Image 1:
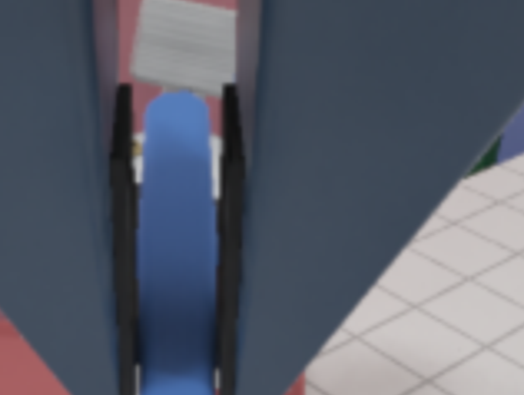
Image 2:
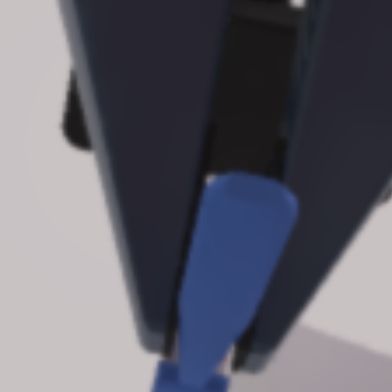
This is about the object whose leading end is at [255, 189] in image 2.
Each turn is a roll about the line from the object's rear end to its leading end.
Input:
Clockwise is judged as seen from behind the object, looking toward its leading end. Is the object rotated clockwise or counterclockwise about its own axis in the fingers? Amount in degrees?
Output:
2.0° counterclockwise

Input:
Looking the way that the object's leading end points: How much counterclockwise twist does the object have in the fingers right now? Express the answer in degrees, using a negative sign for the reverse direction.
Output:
2.0

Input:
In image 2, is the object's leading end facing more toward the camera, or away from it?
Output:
toward
